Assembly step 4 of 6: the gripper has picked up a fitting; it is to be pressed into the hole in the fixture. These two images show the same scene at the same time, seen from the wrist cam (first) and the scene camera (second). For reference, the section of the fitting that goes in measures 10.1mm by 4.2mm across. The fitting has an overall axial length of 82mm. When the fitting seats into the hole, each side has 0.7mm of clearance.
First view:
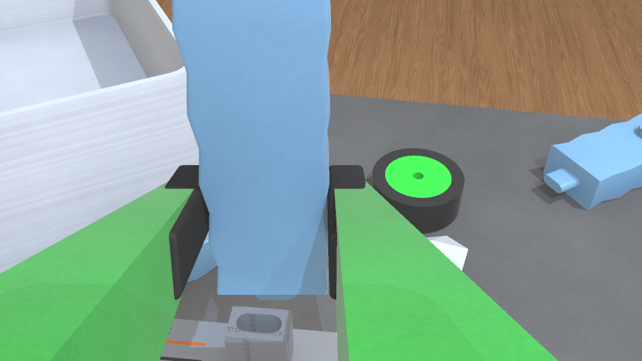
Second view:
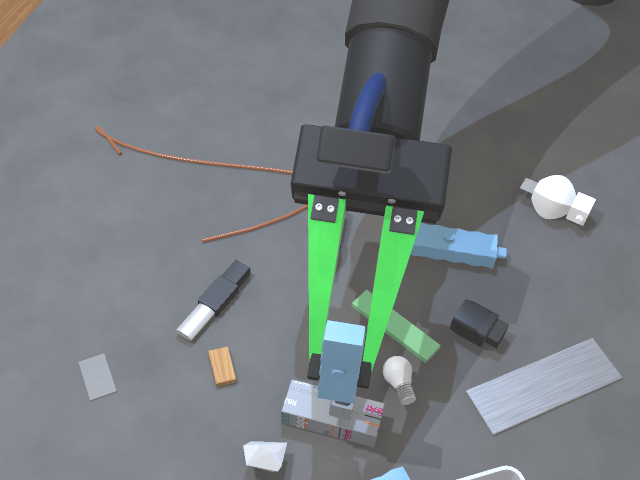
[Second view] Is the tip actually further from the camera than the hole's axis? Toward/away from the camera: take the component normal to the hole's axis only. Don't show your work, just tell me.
no

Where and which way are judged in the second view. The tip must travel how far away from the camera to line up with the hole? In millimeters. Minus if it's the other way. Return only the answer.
2

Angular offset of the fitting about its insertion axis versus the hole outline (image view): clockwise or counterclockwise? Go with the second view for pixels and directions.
counterclockwise

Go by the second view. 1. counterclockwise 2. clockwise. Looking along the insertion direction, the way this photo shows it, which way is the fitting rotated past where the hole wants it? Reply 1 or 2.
1

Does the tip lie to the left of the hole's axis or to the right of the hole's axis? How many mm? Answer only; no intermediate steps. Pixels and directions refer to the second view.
left, 5 mm
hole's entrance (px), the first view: (259, 323)
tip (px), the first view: (276, 293)
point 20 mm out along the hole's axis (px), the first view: (253, 270)
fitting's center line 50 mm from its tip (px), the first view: (263, 127)
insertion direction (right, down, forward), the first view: [0.00, 0.76, 0.65]
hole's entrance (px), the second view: (342, 401)
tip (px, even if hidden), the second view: (336, 396)
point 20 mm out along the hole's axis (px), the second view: (344, 387)
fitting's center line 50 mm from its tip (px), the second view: (341, 359)
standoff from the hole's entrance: 9 mm
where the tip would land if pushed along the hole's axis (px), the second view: (335, 403)
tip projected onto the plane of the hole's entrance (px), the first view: (277, 316)
